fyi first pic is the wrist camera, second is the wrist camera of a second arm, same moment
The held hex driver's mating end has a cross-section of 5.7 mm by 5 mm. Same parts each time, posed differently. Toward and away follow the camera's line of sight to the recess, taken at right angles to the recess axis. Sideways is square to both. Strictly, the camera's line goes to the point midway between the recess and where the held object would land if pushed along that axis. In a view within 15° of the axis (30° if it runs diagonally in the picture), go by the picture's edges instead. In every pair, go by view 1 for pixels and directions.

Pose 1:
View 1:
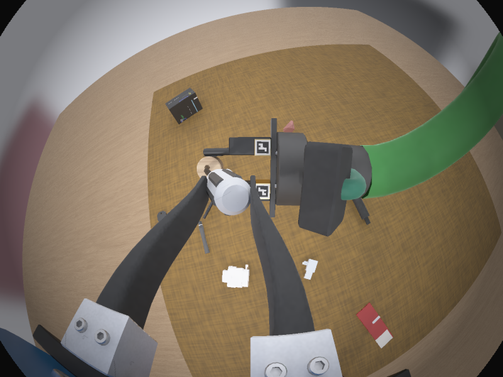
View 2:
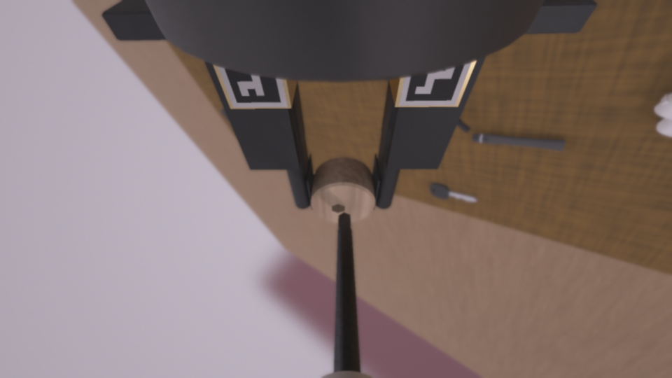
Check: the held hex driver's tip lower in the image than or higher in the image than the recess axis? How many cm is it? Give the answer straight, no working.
0.3 cm lower

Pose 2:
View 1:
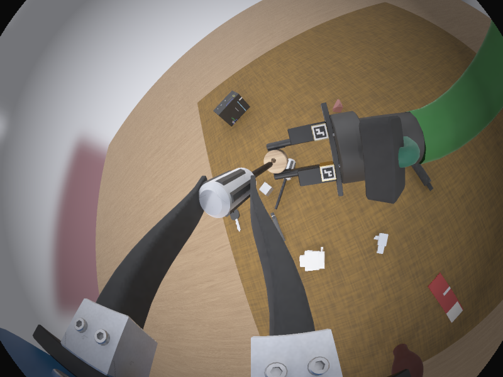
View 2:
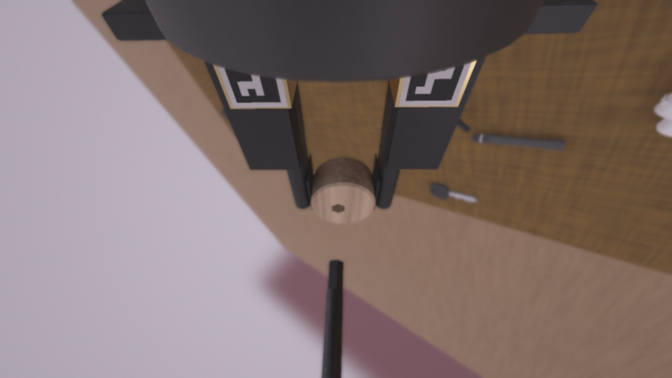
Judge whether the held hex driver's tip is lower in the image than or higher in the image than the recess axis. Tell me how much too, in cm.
0.1 cm higher
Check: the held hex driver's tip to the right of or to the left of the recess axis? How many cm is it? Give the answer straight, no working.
0.1 cm right

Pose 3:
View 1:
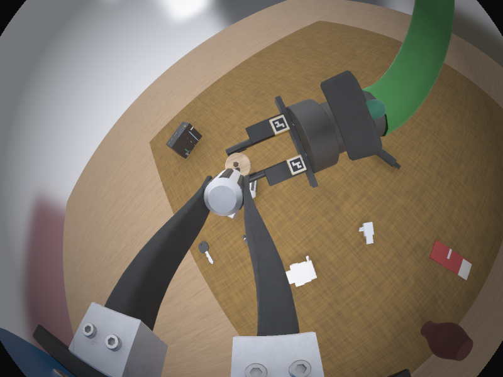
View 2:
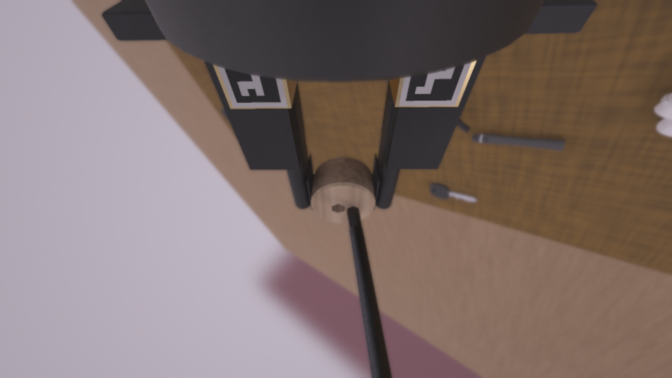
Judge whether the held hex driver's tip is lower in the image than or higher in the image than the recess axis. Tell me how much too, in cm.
0.6 cm lower
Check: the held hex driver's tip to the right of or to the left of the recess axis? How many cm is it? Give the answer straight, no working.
0.2 cm right

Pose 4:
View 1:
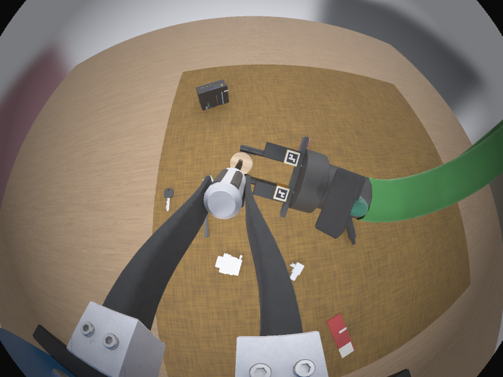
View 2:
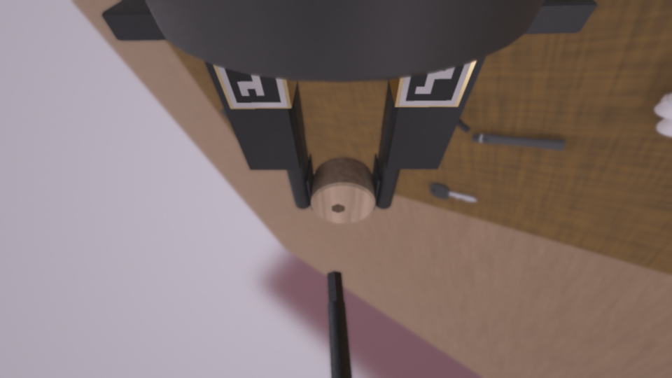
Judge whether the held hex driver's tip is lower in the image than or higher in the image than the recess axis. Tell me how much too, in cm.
0.1 cm higher
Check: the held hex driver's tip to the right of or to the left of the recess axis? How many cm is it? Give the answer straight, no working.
0.1 cm right

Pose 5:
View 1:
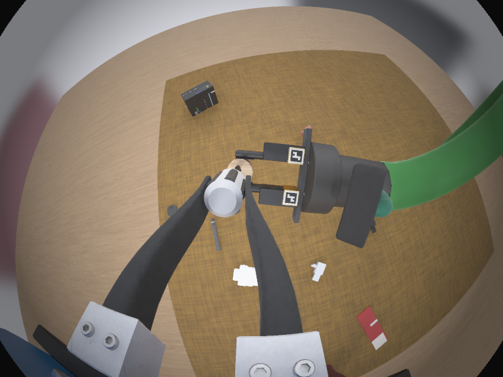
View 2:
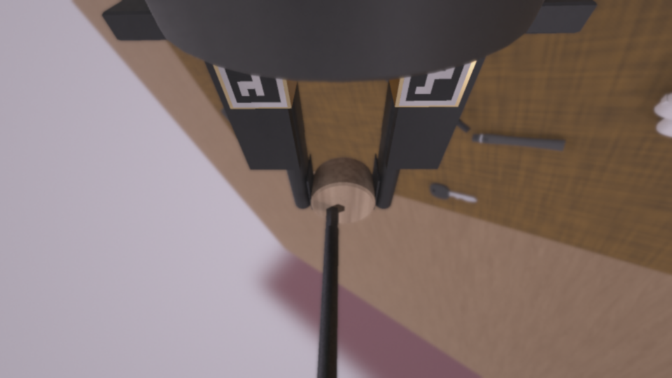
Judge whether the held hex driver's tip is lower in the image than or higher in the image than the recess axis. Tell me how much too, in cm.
0.2 cm higher
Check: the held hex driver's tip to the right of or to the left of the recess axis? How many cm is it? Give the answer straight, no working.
0.0 cm

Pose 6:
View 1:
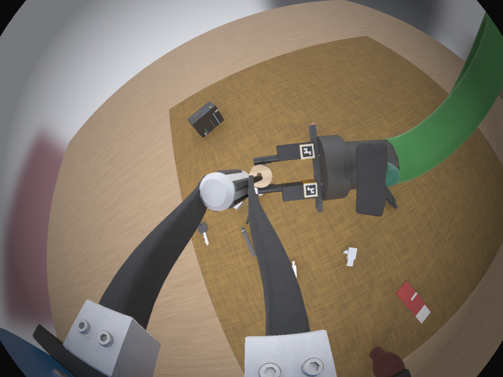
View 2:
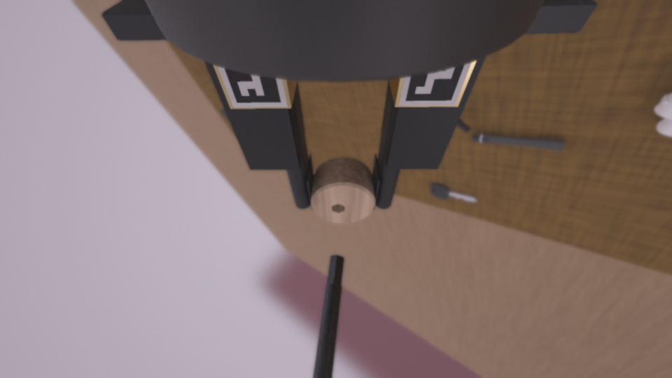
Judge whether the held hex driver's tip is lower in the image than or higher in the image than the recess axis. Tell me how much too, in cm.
0.0 cm
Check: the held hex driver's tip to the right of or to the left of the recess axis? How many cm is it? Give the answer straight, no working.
0.1 cm right
